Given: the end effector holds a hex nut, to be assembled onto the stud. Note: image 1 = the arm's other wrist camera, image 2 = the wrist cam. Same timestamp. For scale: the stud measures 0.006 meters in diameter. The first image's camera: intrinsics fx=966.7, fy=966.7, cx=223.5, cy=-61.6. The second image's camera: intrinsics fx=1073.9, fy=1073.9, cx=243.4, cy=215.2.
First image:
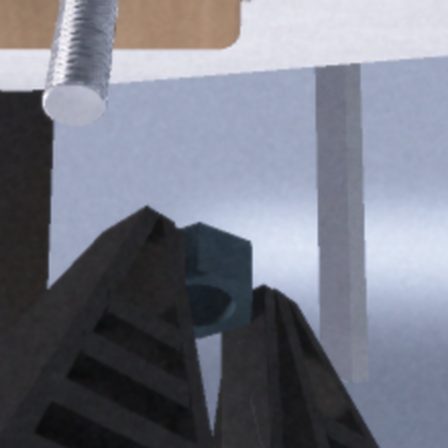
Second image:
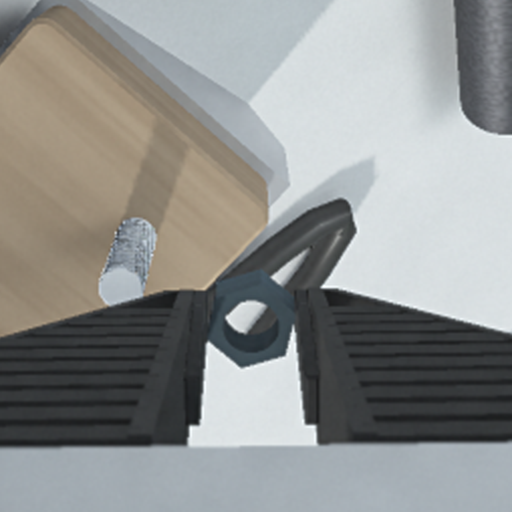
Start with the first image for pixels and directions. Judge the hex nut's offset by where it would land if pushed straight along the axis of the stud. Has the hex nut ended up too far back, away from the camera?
Yes
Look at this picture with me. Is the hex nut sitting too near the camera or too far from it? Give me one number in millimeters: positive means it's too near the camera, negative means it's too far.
-11.2 mm
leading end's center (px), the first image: (199,256)
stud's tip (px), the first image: (74,105)
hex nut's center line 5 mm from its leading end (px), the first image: (197,304)
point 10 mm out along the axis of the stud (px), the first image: (61,195)
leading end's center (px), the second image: (251,309)
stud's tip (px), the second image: (121,289)
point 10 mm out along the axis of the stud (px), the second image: (111,320)
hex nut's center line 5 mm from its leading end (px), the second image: (251,327)
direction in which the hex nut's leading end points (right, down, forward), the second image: [0.01, -0.33, 0.94]
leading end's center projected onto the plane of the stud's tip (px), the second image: (251,286)
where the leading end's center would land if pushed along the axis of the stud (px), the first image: (199,190)
